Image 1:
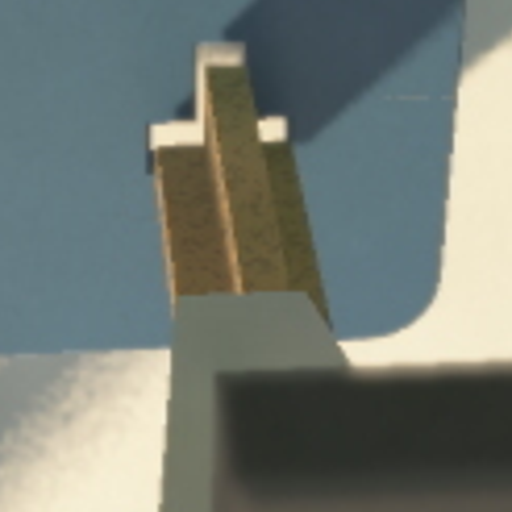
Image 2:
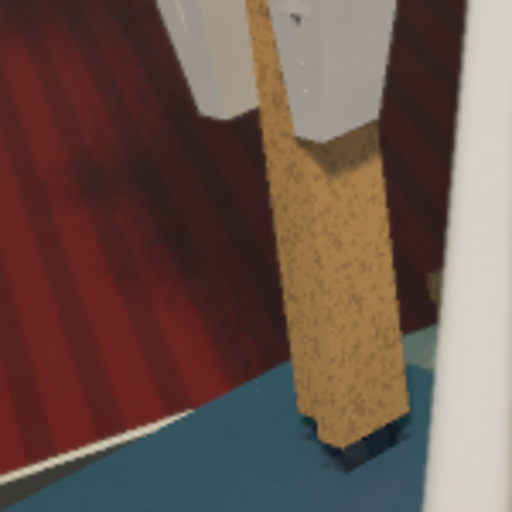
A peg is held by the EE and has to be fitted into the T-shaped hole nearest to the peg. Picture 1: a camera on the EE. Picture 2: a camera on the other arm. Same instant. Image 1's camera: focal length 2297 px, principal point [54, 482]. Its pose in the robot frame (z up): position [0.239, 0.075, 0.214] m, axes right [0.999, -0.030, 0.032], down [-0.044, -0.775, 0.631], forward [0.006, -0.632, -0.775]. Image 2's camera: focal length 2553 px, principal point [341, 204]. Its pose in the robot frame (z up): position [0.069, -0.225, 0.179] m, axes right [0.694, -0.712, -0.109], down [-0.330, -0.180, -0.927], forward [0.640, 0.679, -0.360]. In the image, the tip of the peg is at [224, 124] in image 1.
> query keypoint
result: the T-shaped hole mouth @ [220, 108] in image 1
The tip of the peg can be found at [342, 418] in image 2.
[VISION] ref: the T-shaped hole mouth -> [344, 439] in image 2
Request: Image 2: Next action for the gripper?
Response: It's lined up and straight, so slide it straight in.
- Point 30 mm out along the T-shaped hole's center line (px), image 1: [255, 311]
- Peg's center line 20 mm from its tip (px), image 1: [247, 257]
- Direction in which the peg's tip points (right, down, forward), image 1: [-0.03, -0.63, 0.78]
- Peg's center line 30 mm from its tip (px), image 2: [313, 183]
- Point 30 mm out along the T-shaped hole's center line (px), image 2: [316, 206]
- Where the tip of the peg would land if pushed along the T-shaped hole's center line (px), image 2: [344, 439]
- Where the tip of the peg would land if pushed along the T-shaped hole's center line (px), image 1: [221, 107]
